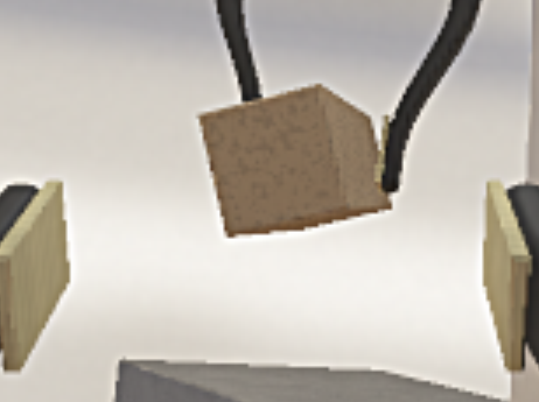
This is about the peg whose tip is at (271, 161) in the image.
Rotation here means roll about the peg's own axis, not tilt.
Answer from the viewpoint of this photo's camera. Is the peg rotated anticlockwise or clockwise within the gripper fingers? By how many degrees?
19° anticlockwise

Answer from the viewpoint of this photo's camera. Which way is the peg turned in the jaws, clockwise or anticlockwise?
Anticlockwise

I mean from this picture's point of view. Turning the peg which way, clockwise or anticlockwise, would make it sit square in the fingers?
Clockwise
